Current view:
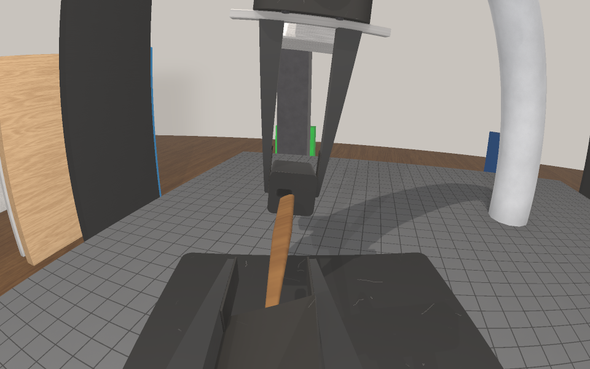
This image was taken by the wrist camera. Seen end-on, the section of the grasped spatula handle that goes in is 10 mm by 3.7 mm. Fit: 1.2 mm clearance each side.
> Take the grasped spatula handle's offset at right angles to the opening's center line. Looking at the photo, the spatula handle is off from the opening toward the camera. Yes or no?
Yes
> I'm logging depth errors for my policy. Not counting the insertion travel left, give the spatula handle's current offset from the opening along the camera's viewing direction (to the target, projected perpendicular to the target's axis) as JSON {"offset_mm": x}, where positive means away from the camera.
{"offset_mm": -1.8}
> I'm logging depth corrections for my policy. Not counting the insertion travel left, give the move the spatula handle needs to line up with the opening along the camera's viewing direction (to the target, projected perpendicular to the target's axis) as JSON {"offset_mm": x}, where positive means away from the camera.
{"offset_mm": 1.8}
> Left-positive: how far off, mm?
-2.1 mm
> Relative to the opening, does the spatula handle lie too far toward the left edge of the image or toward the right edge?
It lies too far toward the right edge.
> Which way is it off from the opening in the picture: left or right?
Right
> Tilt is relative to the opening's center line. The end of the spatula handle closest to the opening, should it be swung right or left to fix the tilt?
It should be swung left.
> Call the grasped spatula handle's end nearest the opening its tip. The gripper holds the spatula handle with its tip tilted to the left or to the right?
The tip is tilted to the right.
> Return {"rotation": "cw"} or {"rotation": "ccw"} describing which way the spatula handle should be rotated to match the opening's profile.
{"rotation": "cw"}
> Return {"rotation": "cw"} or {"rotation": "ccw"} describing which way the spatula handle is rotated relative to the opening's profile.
{"rotation": "ccw"}
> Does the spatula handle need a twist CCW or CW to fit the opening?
It needs a 26° twist CW.
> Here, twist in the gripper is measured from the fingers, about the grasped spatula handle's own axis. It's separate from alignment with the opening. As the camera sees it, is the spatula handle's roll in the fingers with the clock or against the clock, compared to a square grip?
against the clock
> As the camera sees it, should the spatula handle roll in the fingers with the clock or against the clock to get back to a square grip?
with the clock
